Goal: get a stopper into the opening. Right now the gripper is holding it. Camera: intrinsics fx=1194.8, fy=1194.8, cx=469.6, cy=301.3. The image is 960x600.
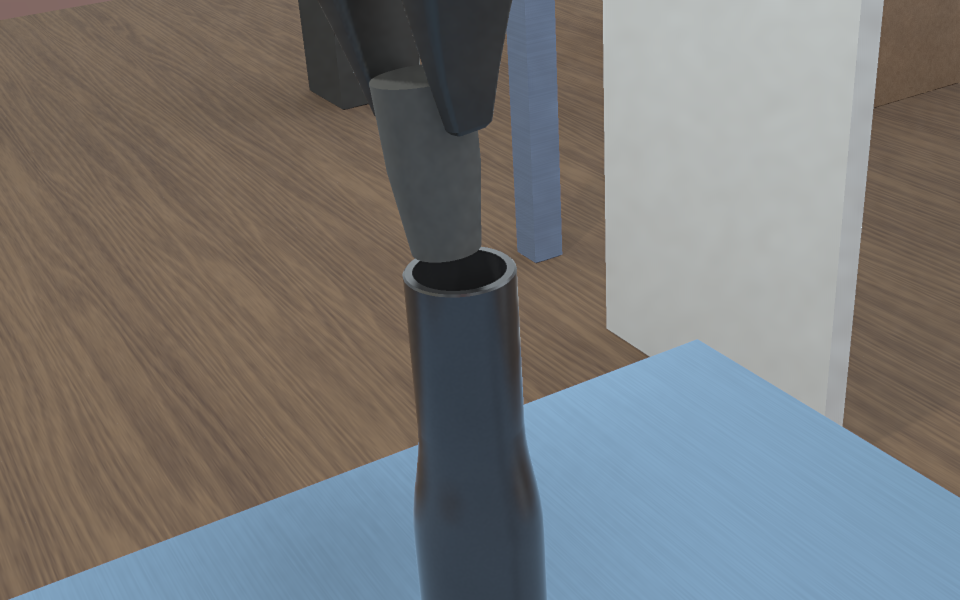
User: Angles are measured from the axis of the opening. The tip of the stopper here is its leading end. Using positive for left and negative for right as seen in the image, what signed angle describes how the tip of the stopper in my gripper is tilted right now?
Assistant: -3.8°
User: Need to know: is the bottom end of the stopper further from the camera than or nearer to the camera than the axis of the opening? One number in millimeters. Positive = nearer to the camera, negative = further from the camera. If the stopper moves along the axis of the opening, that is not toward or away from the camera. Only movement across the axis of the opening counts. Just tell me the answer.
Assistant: -2.6
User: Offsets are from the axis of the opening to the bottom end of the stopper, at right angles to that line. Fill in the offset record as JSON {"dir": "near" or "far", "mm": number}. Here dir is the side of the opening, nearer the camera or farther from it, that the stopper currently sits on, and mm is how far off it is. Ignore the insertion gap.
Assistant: {"dir": "far", "mm": 2.6}
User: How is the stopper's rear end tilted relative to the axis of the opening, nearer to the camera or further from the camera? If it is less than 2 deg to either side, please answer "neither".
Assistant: further
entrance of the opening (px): (459, 269)
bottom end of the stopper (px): (446, 248)
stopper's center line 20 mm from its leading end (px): (431, 151)
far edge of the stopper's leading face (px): (445, 236)
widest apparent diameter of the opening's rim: 95 px
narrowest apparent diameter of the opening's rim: 41 px
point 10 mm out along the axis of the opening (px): (455, 222)
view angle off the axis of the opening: 64.1 deg
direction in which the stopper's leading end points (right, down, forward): [0.13, 0.91, 0.40]
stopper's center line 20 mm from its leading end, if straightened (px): (438, 152)
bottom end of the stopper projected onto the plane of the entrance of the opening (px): (447, 264)
